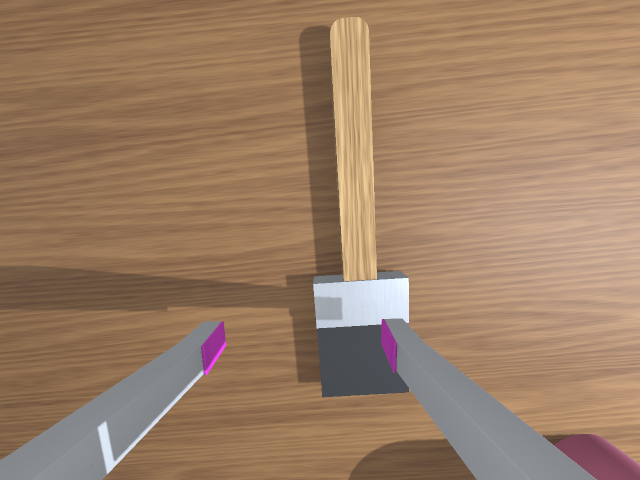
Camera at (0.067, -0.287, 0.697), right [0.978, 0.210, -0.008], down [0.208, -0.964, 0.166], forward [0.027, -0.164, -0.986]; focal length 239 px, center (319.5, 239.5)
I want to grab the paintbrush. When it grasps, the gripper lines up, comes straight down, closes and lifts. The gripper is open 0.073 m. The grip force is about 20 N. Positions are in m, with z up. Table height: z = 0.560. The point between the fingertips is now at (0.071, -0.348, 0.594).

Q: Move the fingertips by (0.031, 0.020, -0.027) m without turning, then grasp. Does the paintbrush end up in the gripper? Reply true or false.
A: true

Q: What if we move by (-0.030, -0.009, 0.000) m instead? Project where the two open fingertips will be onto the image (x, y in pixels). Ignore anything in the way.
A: (160, 337) and (315, 335)

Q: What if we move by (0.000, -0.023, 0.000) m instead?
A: (218, 376) and (369, 374)
